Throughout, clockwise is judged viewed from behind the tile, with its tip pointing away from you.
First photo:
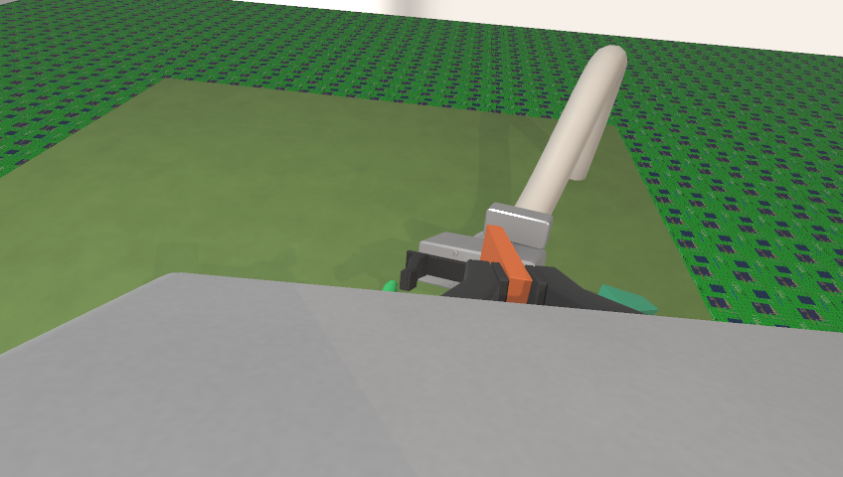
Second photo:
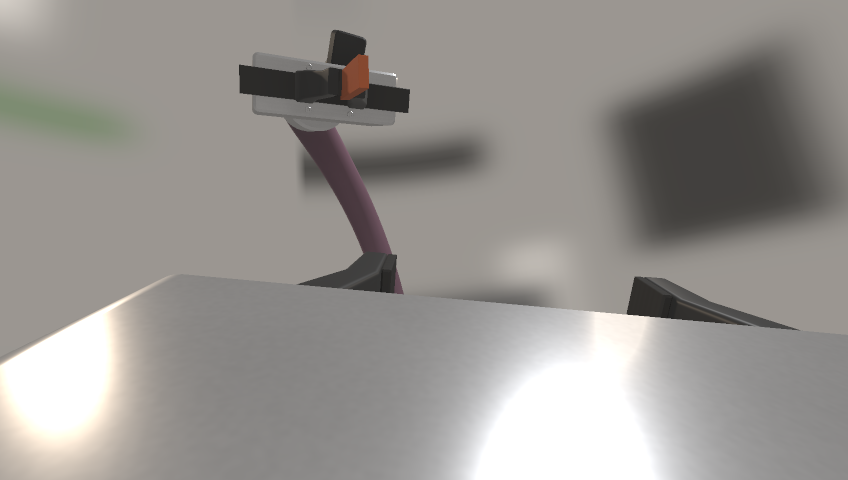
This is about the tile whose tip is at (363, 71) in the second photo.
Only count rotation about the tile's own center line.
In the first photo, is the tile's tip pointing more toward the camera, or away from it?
away

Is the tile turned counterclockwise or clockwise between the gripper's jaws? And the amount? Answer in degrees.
4° clockwise
